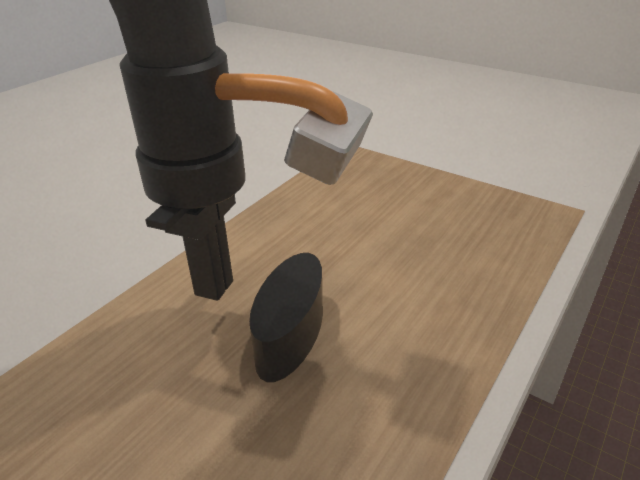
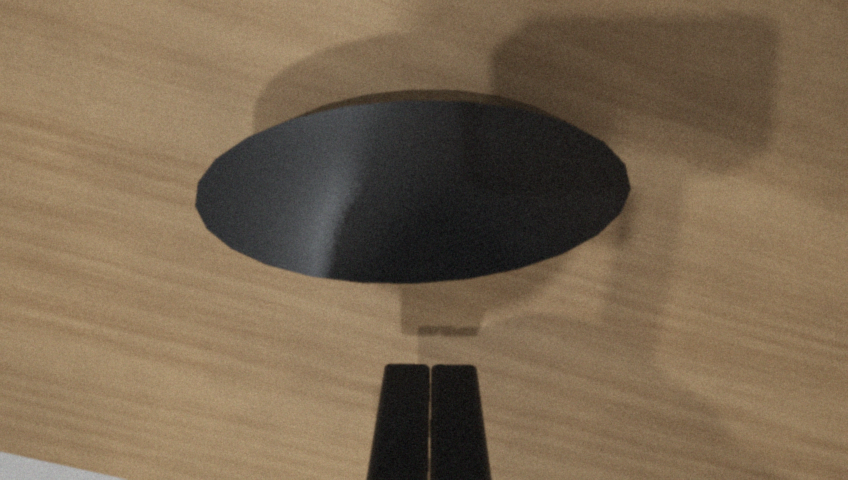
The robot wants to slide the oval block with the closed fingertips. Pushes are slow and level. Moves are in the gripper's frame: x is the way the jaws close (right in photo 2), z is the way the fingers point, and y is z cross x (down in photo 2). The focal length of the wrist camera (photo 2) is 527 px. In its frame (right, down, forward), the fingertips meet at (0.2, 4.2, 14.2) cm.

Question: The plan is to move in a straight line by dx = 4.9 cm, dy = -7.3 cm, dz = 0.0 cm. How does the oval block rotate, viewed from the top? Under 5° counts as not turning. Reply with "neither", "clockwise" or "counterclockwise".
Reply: counterclockwise

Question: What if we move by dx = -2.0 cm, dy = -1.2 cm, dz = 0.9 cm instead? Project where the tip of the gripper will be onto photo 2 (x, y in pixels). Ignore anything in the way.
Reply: (359, 339)
